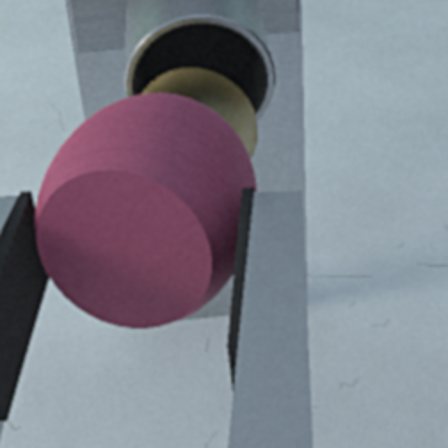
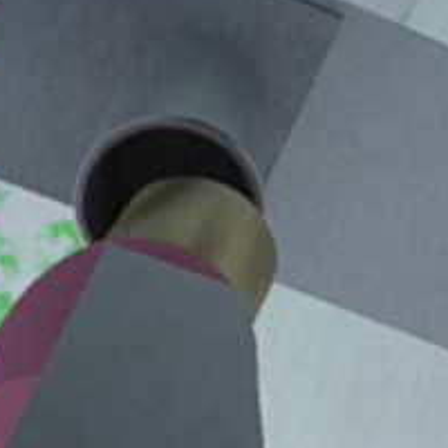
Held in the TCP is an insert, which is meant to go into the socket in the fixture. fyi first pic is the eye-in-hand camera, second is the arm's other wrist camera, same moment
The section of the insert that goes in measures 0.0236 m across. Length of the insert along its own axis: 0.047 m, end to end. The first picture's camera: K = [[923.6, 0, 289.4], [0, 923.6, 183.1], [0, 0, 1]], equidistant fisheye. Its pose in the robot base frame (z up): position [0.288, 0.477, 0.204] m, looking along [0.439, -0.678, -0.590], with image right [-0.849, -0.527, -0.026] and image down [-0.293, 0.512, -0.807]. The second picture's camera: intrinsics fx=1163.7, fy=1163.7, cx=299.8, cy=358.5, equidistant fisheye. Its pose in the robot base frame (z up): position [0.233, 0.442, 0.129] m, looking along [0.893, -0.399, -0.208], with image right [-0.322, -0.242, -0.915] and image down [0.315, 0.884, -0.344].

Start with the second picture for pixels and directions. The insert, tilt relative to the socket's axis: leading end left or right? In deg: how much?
Right, 13°
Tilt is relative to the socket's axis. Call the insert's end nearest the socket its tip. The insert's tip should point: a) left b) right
a
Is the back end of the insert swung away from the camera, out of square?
Yes
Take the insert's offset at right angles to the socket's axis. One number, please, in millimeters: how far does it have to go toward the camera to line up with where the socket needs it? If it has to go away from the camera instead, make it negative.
+3 mm
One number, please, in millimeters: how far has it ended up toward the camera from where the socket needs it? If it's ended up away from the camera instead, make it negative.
-3 mm
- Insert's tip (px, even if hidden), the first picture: (196, 125)
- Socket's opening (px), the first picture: (200, 84)
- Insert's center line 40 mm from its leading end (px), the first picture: (135, 230)
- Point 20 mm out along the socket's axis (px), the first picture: (207, 142)
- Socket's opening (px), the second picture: (168, 208)
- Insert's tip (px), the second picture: (200, 244)
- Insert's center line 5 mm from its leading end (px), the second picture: (189, 263)
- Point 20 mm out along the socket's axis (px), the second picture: (155, 264)
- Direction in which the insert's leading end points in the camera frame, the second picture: [0.25, -0.61, 0.75]
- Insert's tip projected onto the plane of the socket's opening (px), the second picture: (202, 231)
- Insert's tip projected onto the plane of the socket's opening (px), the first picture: (195, 112)
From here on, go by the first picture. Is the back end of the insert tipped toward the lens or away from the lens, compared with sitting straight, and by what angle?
Toward the lens, 10°
